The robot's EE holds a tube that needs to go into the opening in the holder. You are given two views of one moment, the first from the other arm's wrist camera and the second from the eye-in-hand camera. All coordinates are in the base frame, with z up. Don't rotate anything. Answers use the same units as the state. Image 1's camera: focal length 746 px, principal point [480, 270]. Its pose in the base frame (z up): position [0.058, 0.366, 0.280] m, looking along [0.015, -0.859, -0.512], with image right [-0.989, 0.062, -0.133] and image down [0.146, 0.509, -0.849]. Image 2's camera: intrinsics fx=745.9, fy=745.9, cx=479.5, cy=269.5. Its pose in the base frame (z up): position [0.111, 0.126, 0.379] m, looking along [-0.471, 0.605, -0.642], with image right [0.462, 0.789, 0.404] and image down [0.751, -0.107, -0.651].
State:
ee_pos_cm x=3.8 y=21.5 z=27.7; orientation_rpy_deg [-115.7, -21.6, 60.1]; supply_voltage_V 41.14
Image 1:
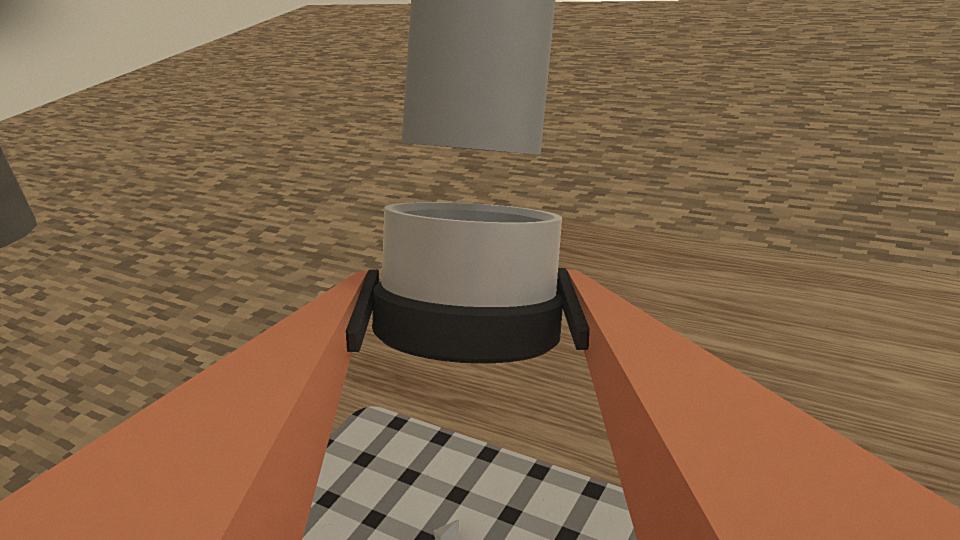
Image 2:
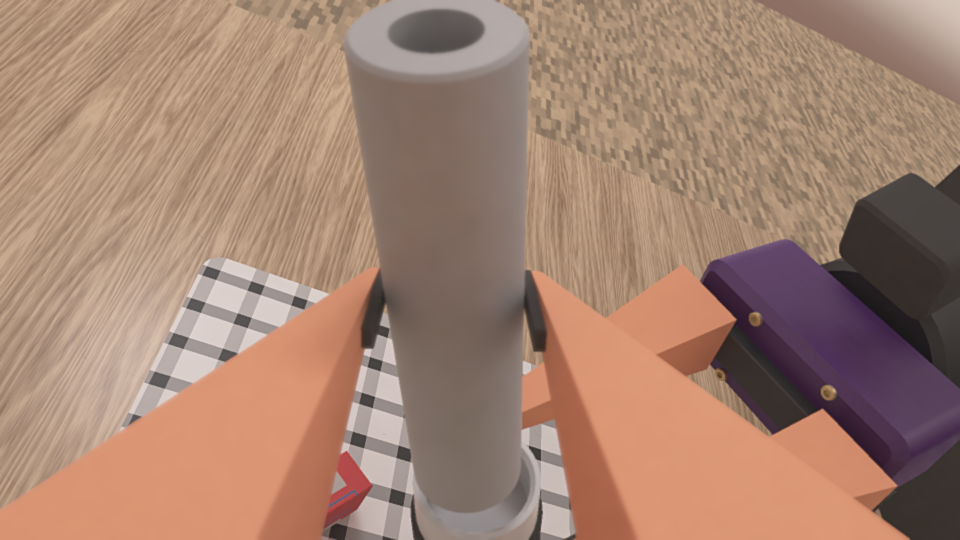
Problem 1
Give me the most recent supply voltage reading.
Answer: 41.14 V
